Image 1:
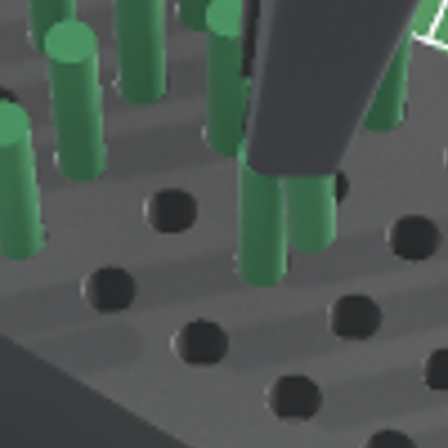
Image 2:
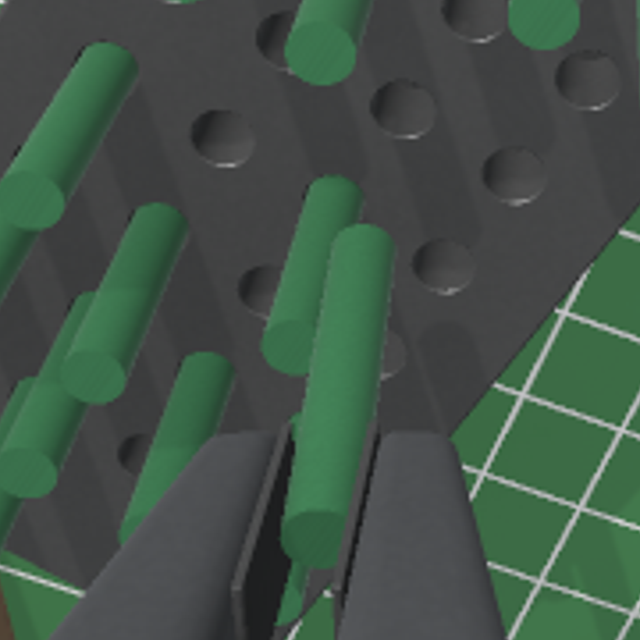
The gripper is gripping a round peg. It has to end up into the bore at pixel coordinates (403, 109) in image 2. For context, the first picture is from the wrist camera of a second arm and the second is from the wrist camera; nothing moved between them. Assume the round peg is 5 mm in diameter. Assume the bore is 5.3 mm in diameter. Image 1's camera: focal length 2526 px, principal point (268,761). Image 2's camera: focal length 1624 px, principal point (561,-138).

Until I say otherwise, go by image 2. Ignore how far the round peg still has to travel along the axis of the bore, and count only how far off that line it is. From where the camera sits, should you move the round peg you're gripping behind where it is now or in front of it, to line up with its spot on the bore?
In front

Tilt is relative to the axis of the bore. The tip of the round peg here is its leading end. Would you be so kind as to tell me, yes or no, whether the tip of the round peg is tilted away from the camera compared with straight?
No

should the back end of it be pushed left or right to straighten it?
left
